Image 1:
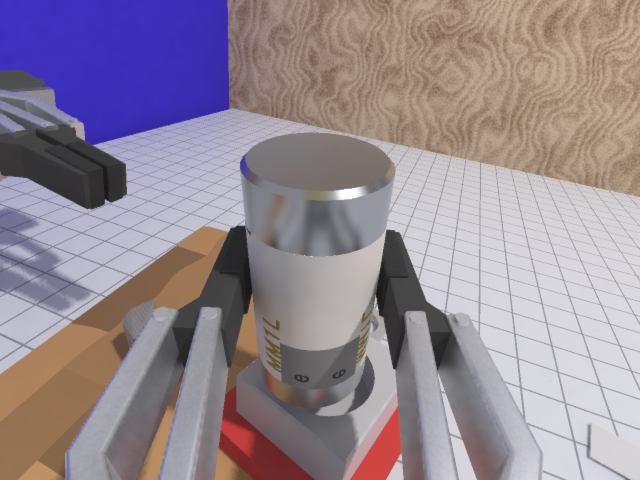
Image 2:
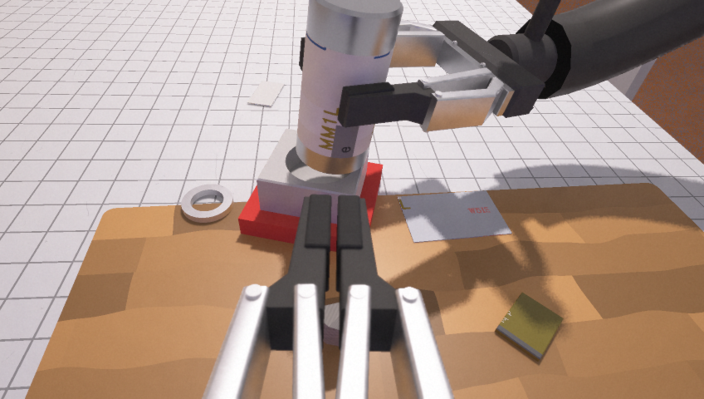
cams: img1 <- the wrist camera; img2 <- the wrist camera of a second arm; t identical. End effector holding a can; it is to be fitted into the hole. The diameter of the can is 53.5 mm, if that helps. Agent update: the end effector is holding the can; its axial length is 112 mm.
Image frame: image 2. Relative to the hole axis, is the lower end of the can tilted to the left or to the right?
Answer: left
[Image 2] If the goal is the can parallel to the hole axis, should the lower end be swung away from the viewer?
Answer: no
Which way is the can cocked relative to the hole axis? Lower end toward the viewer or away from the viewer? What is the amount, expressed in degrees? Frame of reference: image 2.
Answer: 2 deg away
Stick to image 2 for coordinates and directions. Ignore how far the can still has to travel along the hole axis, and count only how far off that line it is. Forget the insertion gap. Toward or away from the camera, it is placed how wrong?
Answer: Too much toward the camera
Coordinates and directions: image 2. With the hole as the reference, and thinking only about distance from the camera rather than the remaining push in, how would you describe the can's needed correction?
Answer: Further from the camera
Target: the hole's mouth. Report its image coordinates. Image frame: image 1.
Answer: [325, 369]
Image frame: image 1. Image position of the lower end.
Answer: [312, 361]
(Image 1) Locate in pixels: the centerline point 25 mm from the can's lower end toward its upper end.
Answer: [313, 328]
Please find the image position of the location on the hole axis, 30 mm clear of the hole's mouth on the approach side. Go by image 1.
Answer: [332, 330]
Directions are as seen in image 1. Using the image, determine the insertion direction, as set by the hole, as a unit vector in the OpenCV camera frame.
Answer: [-0.12, 0.86, 0.50]
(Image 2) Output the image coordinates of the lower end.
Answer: [331, 152]
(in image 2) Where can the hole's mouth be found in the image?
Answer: [320, 160]
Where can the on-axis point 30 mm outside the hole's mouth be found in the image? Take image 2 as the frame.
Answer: [321, 127]
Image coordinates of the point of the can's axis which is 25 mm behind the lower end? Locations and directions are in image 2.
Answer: [336, 124]
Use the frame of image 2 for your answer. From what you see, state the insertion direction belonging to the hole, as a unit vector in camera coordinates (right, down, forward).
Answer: [-0.06, 0.72, 0.69]
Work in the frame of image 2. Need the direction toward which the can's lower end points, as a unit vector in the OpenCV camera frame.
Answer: [-0.16, 0.69, 0.70]
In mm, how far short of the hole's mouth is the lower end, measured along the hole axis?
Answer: 12.1 mm
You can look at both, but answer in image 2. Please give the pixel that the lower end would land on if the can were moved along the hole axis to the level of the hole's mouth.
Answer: [330, 165]
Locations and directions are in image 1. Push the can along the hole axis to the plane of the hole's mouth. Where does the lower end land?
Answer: [310, 376]
